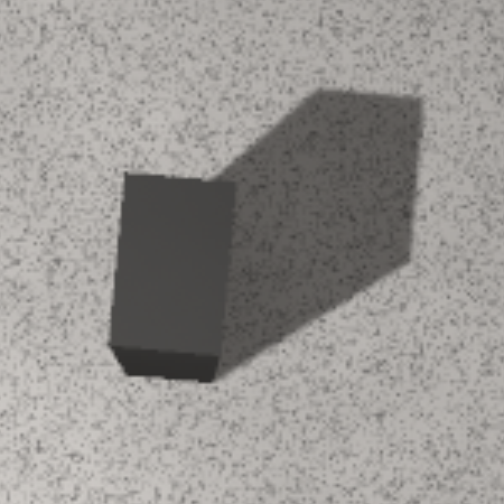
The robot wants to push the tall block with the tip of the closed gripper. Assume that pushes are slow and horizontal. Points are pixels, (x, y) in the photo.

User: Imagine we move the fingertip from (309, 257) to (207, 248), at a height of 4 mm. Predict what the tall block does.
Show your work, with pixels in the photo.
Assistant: In the photo, it goes mostly left.
The center of mass is at (174, 291). Projected to the push's height, it's at (175, 311).
The push's line passes above the center of mass.
Pushing left, above the center of mass, turns it counterclockwise.
Answer: It slides, and turns counterclockwise by about 20° (seen from above).
